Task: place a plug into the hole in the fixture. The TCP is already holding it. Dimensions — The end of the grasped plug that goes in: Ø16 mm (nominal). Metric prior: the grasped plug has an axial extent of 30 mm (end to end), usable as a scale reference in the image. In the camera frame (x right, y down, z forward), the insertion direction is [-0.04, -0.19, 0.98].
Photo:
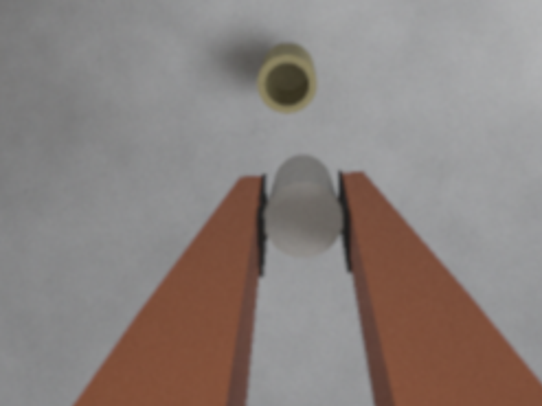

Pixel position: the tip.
[302, 182]

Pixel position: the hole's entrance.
[287, 84]

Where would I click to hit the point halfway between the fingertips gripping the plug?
[302, 197]

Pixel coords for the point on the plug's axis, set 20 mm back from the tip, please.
[303, 205]

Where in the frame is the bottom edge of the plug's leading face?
[302, 210]

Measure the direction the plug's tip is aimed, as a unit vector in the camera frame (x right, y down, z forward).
[-0.04, -0.10, 0.99]

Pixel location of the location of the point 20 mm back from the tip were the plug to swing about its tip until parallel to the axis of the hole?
[303, 212]

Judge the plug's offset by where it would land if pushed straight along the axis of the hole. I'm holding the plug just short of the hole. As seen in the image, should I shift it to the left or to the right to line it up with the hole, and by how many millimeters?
To the left, 4.8 mm

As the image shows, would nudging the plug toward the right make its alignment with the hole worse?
Yes

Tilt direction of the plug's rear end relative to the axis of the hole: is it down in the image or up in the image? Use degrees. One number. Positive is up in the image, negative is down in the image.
5

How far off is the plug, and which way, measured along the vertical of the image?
12.0 mm toward the bottom

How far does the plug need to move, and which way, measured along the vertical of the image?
12.0 mm toward the top
